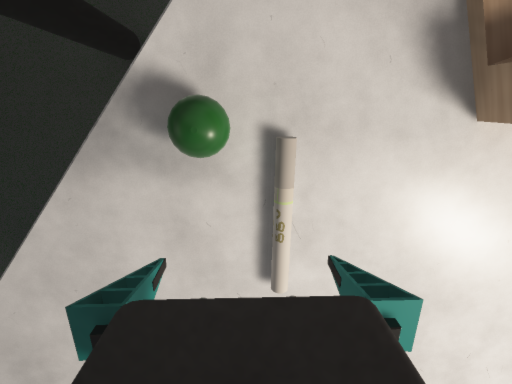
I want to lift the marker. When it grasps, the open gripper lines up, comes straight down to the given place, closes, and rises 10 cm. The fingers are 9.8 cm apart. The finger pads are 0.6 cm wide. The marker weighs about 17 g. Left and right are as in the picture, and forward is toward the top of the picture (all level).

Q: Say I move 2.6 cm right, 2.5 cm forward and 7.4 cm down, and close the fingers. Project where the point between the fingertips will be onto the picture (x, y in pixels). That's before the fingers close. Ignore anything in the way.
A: (278, 185)

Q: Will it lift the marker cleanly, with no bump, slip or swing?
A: Yes

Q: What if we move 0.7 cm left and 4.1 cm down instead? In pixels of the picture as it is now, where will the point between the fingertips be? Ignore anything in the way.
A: (237, 230)

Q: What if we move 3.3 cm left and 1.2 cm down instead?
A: (196, 251)

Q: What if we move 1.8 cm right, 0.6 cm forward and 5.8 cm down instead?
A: (269, 214)
